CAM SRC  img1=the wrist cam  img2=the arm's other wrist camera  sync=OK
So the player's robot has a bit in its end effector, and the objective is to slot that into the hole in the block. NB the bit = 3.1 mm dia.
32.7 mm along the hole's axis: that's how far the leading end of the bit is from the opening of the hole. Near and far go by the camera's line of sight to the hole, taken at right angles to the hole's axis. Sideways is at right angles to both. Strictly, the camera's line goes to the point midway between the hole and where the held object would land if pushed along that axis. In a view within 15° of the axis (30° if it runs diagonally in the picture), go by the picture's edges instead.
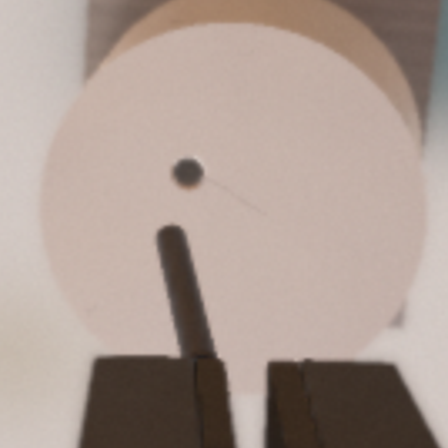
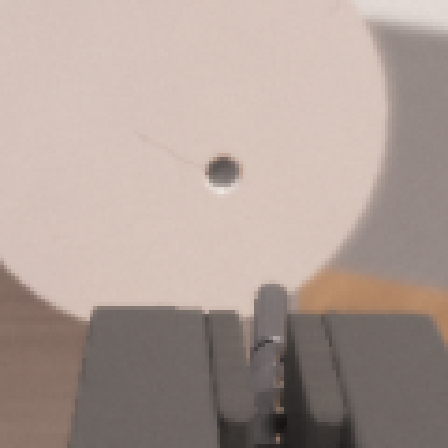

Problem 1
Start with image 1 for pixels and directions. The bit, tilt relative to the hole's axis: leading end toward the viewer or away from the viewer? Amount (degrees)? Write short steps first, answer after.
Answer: Leading end at (170, 237)
20 mm back along its center line: (194, 338)
If it were straight, that would be at (146, 300)
The difference has a component of 21.0 px away from the viewer
At about 10.59 px/mm, that's 21.0 / 10.59 = 2.0 mm
Its tail end leans asin(2.0 / 20) = 6° that way, so its leading end points toward the viewer
Answer: Toward, 6°
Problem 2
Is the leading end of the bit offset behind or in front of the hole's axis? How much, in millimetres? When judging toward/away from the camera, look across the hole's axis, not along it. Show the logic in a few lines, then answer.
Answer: Image 1: leading end at (170, 237), hole at (188, 172)
Image 2: leading end at (272, 299), hole at (223, 173)
Let g be the gap along the axis, d the offset away from image 1's camera, and s the offset to the right in image 1
s ≈ 0.8 mm
In image 1 it looks 6.6 mm out along the axis: 0.26 g + 0.96 d - 0.01 s = 6.6
In image 2 it looks 11.9 mm out along the axis: 0.35 g - 0.59 d - 0.73 s = 11.9
Solving: g = 32.5 mm, d = -1.9 mm
Answer: In front, 1.9 mm
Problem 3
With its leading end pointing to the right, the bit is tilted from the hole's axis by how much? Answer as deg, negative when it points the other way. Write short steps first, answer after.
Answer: Leading end at (170, 237)
20 mm back along its center line: (194, 338)
If it were straight, that would be at (146, 300)
The difference has a component of 59.6 px to the right
At about 11.32 px/mm, that's 59.6 / 11.32 = 5.3 mm
Its tail end leans asin(5.3 / 20) = 15° that way, so its leading end points to the left
Answer: -15
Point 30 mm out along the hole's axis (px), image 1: (158, 245)
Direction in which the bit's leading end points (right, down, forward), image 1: [-0.13, -0.48, 0.87]
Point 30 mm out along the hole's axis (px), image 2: (282, 270)
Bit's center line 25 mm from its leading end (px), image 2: (269, 355)
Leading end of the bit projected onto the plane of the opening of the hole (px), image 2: (208, 190)
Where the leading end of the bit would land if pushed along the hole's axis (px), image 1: (201, 158)
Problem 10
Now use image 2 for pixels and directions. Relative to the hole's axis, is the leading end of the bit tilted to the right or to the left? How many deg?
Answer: Right, 5°
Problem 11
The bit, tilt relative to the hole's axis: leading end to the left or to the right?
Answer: Right
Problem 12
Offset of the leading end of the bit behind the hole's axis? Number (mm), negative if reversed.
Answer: 0.7
